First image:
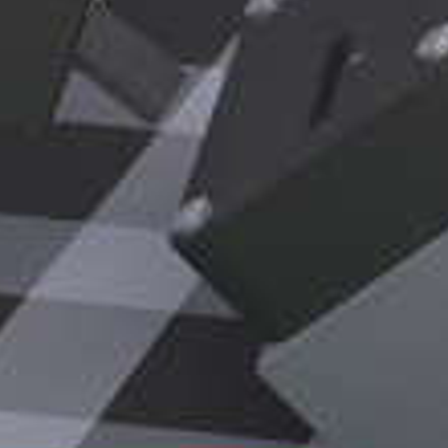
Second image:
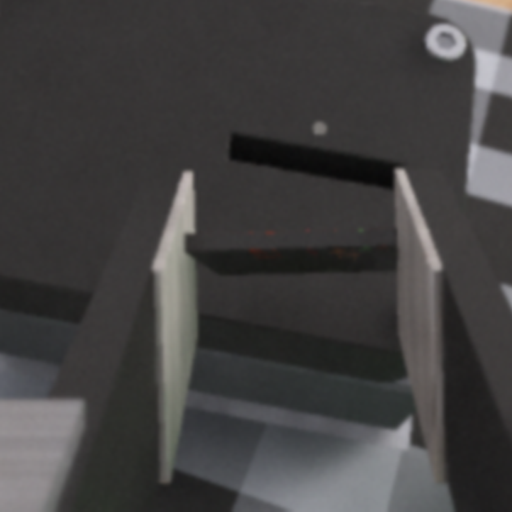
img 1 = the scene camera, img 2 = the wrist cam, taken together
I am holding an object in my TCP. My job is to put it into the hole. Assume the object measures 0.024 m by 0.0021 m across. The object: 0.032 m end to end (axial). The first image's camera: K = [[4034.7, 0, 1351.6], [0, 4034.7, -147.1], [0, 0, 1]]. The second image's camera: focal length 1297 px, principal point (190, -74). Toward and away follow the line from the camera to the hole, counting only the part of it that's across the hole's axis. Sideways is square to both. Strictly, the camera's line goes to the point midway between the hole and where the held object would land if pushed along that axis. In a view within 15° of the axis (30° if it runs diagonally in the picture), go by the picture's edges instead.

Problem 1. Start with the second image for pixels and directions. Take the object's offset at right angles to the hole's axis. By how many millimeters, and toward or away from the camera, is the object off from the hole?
18.4 mm toward the camera.
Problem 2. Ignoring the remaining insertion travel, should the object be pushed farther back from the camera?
Yes.
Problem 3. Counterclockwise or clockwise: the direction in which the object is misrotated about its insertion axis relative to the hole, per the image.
counterclockwise
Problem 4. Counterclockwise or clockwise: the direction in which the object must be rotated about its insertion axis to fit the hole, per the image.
clockwise
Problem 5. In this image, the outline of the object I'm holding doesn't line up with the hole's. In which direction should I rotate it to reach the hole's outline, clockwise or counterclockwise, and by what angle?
Clockwise, 10°.
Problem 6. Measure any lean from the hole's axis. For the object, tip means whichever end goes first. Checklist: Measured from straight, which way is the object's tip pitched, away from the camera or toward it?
The tip is pitched 13° away from the camera.
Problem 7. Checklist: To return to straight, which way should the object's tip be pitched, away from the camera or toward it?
The tip should be pitched 13° toward the camera.
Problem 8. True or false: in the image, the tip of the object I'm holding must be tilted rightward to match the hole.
False
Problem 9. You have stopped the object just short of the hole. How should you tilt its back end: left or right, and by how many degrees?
Right, 6°
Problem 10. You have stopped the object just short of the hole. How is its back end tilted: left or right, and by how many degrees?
Left, 6°
